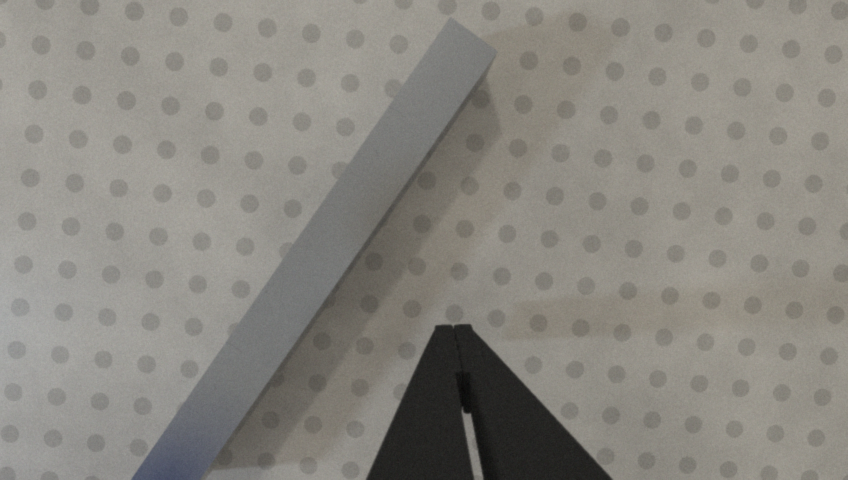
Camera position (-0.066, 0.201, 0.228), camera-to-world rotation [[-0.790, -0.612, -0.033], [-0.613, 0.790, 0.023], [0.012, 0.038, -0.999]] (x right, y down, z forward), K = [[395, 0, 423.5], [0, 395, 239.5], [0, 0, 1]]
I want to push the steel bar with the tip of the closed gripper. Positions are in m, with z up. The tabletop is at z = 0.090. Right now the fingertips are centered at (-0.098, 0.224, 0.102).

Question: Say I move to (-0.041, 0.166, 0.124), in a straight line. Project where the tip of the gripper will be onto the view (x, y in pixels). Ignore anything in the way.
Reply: (423, 59)

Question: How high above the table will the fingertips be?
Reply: 0.034 m

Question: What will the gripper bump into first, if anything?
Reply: Nothing
